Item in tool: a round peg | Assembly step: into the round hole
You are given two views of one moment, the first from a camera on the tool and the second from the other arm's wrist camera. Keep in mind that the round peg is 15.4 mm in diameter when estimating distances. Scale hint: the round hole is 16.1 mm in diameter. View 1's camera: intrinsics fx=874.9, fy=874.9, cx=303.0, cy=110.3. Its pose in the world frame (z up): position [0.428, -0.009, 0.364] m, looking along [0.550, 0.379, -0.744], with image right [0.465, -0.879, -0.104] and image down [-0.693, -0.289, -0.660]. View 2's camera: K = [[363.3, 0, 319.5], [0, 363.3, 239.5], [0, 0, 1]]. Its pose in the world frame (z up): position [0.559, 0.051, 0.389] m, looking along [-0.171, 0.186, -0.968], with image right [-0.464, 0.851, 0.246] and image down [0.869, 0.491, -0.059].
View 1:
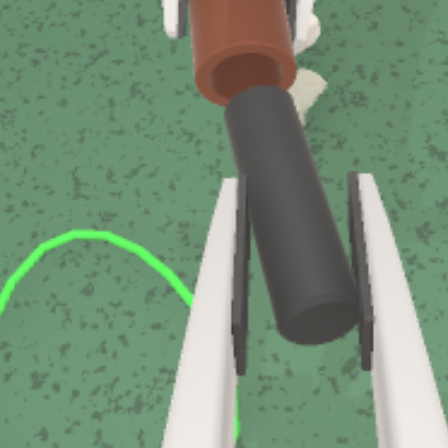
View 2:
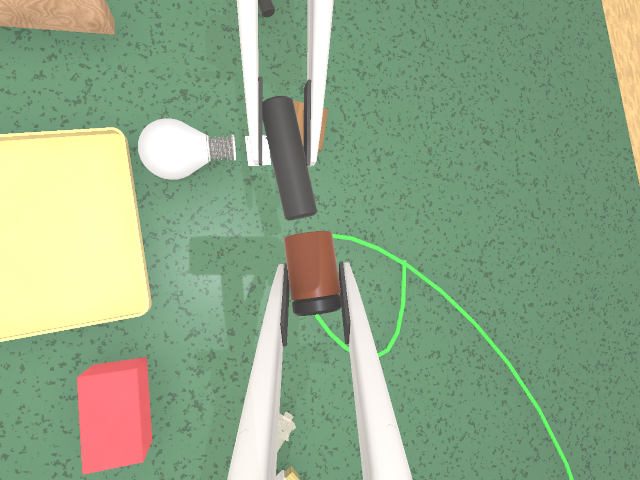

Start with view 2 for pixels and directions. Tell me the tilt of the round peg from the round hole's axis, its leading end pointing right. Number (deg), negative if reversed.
5

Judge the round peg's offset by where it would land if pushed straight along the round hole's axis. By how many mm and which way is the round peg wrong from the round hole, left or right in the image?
1.7 mm left

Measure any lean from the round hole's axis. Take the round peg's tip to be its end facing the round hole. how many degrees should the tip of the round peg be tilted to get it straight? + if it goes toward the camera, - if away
+8°
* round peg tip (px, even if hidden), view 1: x=258, y=108
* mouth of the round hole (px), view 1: x=246, y=77
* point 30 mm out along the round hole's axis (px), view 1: x=262, y=193
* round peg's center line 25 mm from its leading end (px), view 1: x=284, y=196
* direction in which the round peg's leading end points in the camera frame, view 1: [-0.24, -0.69, 0.69]
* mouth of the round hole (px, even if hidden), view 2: x=307, y=235
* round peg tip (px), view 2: x=301, y=217
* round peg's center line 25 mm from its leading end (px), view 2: x=289, y=164
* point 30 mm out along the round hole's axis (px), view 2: x=299, y=171
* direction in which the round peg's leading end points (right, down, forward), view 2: [0.22, 0.98, 0.03]
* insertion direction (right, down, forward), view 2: [0.14, 0.99, -0.10]
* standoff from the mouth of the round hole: 8.4 mm
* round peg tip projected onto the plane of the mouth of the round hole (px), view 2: x=304, y=235
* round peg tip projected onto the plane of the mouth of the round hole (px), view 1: x=254, y=78

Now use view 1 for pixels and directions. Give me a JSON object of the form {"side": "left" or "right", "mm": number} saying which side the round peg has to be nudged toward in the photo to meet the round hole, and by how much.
{"side": "left", "mm": 1.6}

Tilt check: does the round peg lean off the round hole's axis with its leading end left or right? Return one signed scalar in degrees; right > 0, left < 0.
-6

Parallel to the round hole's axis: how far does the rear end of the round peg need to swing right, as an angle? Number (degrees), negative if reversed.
-6
